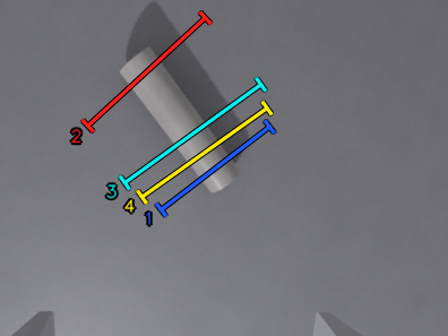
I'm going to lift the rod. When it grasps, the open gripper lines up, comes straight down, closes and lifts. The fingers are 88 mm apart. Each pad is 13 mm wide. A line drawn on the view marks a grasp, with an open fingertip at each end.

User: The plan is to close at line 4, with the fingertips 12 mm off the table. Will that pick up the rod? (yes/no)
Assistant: yes
